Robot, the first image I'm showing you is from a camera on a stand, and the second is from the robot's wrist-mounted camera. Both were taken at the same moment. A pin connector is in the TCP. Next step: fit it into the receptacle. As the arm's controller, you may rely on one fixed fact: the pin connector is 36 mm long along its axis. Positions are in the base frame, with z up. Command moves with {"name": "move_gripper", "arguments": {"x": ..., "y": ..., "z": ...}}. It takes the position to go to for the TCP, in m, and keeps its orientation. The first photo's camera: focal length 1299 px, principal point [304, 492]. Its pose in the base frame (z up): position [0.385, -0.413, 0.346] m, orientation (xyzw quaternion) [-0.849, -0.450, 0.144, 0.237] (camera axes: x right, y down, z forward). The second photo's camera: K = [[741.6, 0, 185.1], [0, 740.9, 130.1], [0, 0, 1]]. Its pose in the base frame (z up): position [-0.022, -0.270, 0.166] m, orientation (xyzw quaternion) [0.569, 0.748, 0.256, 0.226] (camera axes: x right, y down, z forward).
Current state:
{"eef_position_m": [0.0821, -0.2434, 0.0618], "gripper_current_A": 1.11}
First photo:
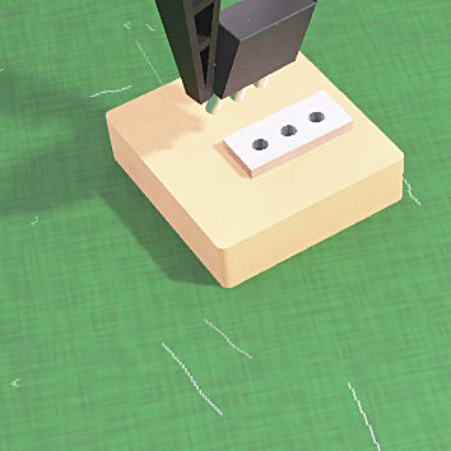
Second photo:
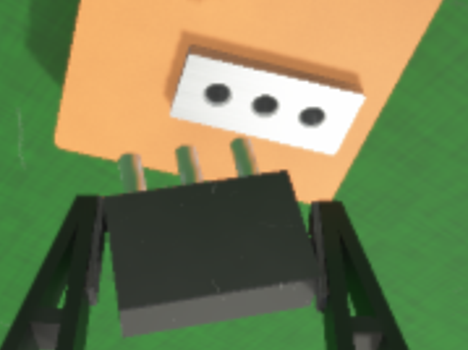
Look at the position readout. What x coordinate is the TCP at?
0.0821 m

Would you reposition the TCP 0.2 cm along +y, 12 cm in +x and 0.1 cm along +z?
{"name": "move_gripper", "arguments": {"x": 0.2021, "y": -0.2414, "z": 0.0628}}

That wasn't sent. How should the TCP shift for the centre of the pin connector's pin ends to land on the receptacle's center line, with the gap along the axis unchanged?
{"name": "move_gripper", "arguments": {"x": 0.0831, "y": -0.2243, "z": 0.0618}}
